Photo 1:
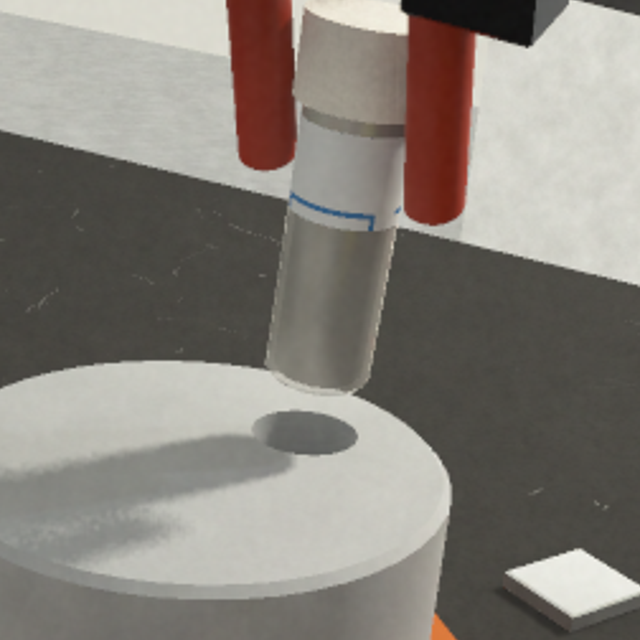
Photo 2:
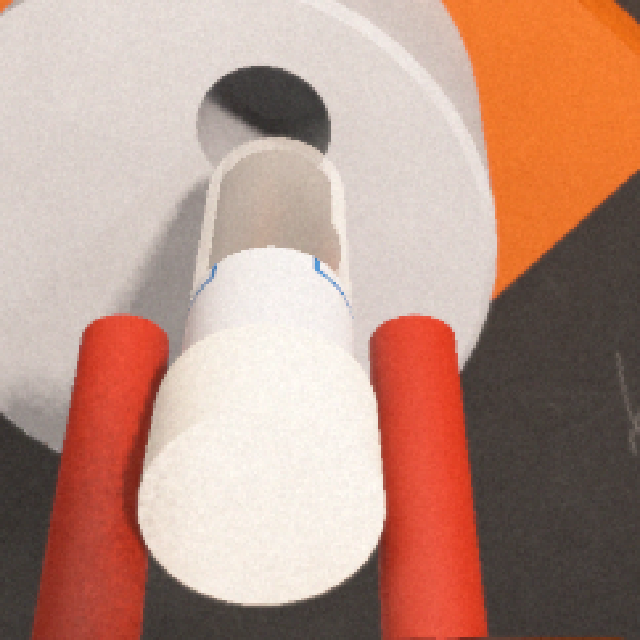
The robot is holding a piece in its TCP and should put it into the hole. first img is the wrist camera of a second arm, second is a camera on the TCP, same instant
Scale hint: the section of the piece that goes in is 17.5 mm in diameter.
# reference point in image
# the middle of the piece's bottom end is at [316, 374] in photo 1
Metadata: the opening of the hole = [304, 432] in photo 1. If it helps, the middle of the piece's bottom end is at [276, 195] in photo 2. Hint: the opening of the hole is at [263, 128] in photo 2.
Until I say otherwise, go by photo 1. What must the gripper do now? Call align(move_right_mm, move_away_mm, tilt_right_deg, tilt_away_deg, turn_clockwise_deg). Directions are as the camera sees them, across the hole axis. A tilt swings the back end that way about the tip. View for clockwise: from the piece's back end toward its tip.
align(-1.1, 4.7, -4, 3, 0)
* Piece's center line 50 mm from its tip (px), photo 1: [366, 71]
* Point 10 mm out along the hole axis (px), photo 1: [309, 379]
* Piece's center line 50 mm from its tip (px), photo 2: [264, 448]
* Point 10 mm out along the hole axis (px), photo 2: [254, 158]
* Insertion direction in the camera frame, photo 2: [0.05, -0.37, 0.93]
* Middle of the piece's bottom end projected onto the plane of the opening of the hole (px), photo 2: [285, 154]
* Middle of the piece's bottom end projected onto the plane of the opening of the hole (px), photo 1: [310, 444]
